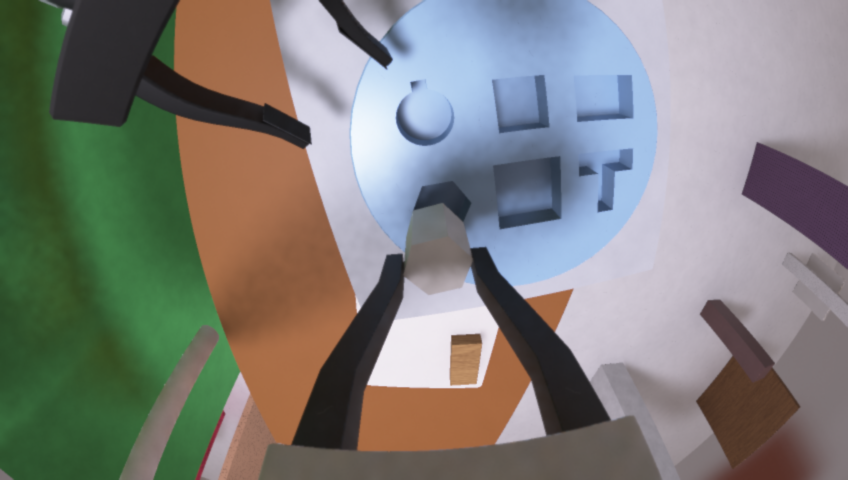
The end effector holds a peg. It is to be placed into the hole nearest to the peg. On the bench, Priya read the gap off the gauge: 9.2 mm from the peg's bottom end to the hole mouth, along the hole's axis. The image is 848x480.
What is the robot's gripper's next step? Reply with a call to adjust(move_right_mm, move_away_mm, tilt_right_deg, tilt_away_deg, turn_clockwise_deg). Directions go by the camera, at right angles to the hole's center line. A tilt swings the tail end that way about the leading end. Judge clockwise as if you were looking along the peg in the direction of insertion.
adjust(7.0, -11.7, 0, 0, 5)
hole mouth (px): x=441, y=208
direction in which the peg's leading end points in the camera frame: [-0.01, -0.48, 0.88]
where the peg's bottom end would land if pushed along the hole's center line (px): x=433, y=223
